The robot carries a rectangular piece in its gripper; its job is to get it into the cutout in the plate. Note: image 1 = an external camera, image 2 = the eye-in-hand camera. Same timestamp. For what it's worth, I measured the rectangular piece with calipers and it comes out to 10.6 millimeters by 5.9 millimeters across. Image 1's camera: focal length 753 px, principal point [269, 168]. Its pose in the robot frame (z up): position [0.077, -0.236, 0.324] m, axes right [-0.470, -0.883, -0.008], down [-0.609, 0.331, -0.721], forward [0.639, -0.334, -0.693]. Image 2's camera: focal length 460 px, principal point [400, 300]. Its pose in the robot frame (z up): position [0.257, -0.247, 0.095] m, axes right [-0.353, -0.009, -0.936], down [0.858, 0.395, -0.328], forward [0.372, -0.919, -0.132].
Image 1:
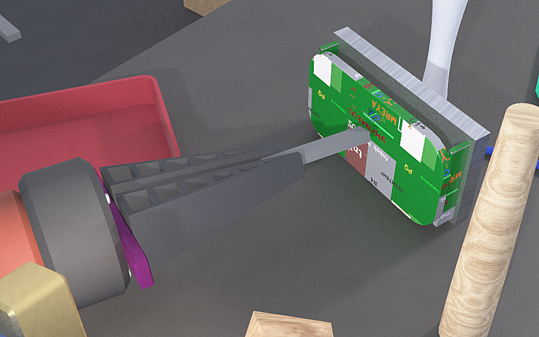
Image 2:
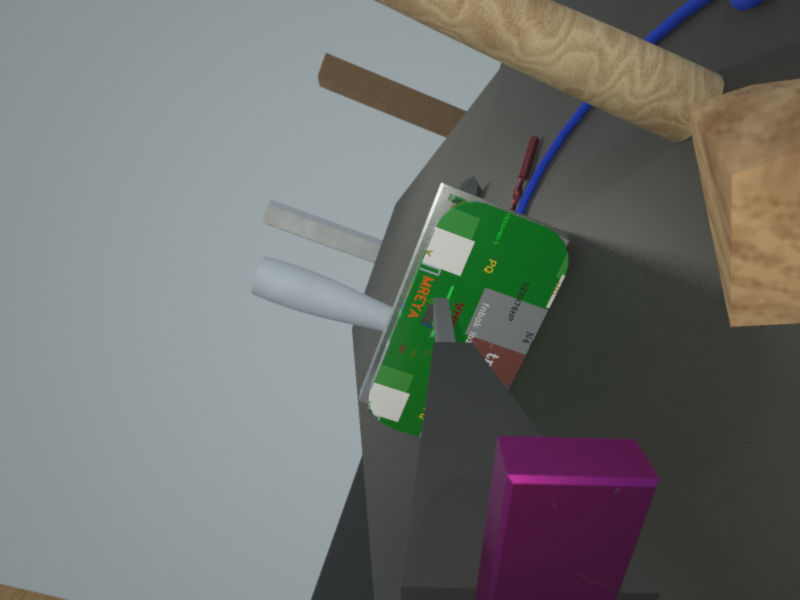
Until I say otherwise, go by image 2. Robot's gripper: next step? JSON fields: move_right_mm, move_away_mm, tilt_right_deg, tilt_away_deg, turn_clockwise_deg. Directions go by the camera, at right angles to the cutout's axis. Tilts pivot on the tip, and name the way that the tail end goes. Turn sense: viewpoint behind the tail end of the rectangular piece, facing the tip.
{"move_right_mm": -5.1, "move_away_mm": 6.9, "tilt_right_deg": 5, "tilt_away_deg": -7, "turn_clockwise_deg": 20}
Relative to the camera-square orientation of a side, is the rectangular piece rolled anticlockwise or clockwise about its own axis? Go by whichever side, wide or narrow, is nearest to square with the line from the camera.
clockwise
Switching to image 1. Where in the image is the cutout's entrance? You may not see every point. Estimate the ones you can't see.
[374, 116]
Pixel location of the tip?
[365, 133]
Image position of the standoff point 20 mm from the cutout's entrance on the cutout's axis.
[346, 129]
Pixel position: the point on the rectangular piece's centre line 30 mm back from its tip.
[316, 149]
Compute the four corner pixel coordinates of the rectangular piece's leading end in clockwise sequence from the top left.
[359, 125], [369, 131], [370, 141], [360, 135]
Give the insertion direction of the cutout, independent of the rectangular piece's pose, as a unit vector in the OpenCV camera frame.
[0.83, -0.39, 0.40]
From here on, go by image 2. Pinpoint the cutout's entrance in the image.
[430, 316]
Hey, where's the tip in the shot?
[440, 309]
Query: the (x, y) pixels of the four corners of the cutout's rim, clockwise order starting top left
[428, 303], [441, 307], [432, 328], [419, 324]
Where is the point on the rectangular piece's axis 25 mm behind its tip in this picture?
[444, 339]
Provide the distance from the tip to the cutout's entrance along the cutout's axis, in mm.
13.9 mm
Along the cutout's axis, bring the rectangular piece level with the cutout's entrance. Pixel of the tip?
[437, 299]
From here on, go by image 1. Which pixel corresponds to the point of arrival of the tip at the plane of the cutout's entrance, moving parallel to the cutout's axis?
[384, 124]
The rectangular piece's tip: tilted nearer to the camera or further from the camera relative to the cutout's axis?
nearer
